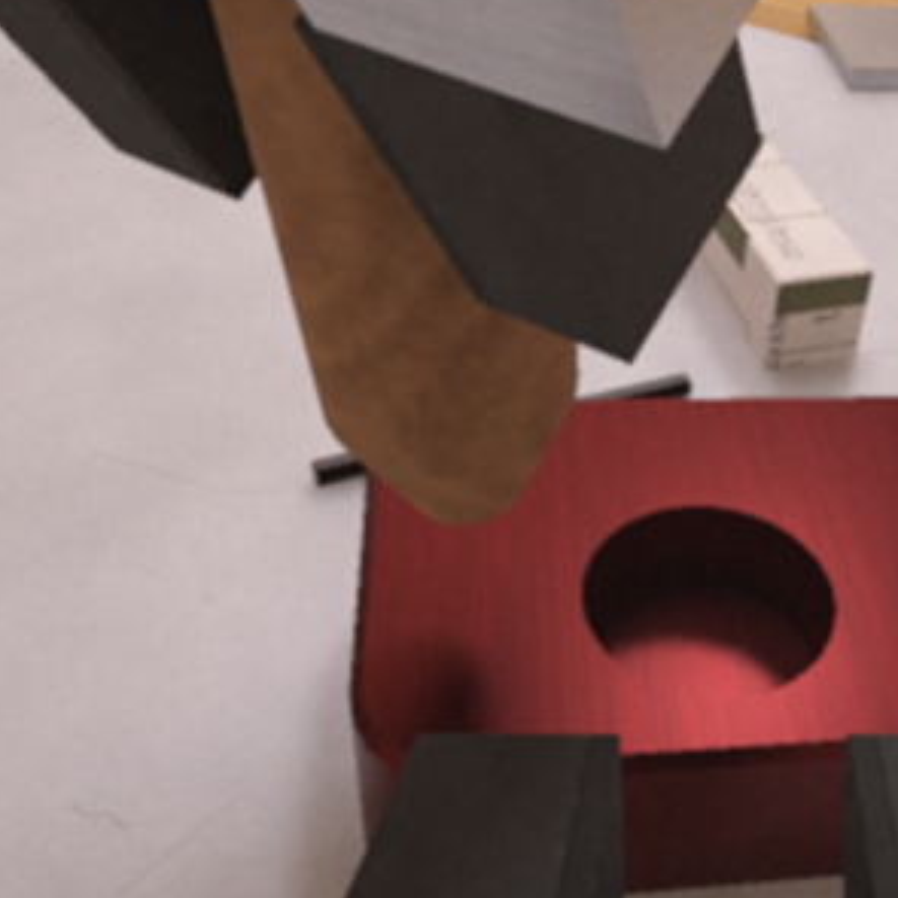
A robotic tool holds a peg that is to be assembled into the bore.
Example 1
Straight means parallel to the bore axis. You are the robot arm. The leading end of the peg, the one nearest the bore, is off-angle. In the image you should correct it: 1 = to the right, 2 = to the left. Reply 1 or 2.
2
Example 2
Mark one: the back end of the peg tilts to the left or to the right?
left
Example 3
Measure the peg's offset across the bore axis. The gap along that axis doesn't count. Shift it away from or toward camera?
Away
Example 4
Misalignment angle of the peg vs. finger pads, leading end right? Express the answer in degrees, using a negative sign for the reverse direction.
0
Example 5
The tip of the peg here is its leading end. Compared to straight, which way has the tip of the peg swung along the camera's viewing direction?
Away from the camera
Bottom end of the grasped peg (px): (468, 483)
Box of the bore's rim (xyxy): [581, 505, 836, 699]
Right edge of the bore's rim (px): (836, 602)
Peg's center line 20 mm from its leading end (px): (444, 341)
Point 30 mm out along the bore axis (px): (741, 392)
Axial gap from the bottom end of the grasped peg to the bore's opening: 16 mm
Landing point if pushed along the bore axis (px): (469, 588)
